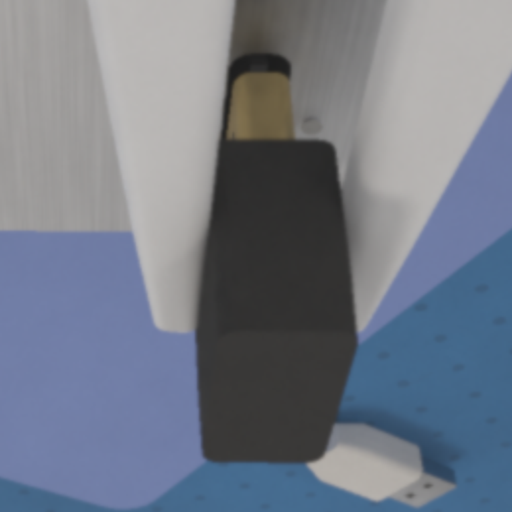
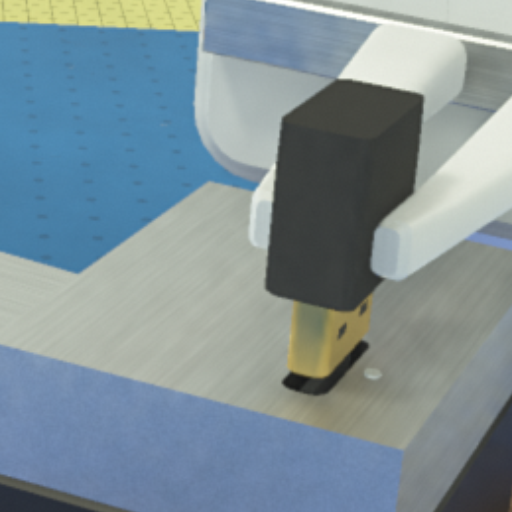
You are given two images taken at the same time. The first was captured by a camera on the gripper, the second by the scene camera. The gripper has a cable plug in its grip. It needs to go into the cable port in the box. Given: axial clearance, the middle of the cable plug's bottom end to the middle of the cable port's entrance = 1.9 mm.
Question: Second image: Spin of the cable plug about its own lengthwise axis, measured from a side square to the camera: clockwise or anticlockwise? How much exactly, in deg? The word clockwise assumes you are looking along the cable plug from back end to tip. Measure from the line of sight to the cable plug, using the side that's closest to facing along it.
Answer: Clockwise, 18 degrees
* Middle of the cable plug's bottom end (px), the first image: (253, 138)
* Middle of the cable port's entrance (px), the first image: (252, 124)
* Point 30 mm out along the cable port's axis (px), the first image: (273, 385)
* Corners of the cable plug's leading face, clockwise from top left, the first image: (234, 70), (292, 70), (270, 198), (219, 197)
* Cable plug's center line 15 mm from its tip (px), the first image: (263, 261)
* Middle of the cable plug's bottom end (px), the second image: (328, 349)
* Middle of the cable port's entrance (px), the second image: (326, 363)
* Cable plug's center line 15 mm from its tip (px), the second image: (341, 231)
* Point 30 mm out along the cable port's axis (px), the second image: (353, 122)
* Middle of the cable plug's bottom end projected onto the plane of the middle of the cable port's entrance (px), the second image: (327, 363)
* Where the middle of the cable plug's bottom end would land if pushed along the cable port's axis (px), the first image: (252, 123)
